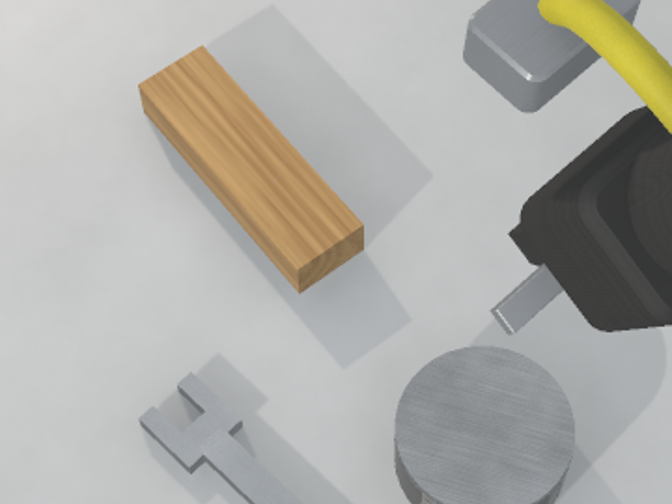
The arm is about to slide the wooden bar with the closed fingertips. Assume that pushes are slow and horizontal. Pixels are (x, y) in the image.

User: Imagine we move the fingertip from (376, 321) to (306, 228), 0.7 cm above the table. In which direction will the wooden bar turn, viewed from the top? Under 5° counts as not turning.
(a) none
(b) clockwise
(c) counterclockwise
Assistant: a
